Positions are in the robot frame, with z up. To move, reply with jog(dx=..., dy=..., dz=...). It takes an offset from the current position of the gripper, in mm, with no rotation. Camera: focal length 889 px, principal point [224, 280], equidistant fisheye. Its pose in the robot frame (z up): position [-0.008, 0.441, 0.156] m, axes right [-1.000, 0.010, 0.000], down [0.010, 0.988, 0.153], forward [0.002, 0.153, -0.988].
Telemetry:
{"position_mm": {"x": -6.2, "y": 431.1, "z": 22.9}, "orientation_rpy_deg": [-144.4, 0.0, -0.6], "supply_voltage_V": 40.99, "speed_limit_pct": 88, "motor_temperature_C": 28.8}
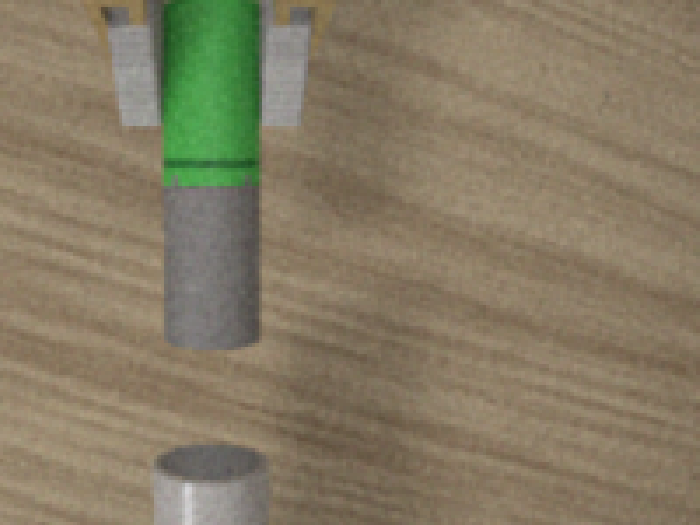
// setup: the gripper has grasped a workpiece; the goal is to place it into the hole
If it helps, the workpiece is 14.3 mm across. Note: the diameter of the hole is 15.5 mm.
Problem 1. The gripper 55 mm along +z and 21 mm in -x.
jog(dx=-21.0, dy=0.0, dz=55.0)
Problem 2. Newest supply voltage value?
40.99 V
